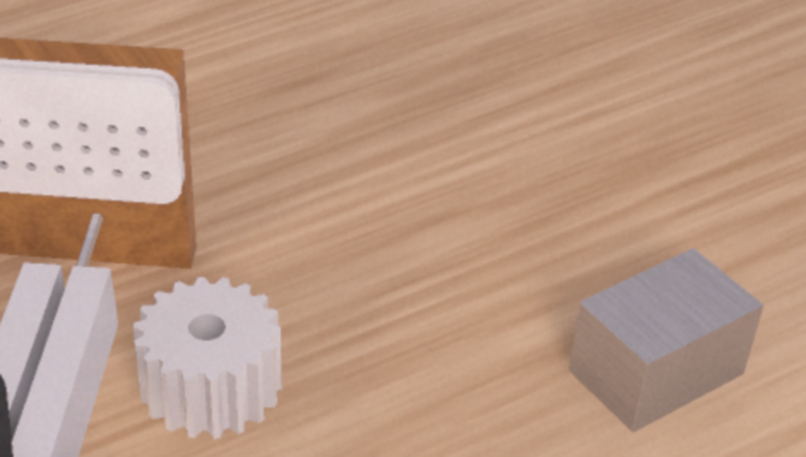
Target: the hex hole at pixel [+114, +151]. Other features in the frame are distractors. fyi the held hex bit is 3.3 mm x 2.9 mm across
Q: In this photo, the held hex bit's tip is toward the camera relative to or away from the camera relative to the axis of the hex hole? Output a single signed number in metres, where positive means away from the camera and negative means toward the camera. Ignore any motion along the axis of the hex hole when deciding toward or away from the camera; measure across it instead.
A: 0.0047

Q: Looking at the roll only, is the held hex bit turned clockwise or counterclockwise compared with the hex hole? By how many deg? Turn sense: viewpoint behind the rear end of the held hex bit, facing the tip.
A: Unclear from this view: somewhere between 37 degrees clockwise and 8 degrees counterclockwise. A closer look or another angle would help.
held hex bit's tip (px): x=97, y=217
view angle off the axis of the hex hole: 41 degrees

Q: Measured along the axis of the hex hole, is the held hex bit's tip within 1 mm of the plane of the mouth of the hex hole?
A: no
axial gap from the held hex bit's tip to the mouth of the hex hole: 0.0234 m
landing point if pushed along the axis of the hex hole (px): x=114, y=164
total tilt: 1 degree
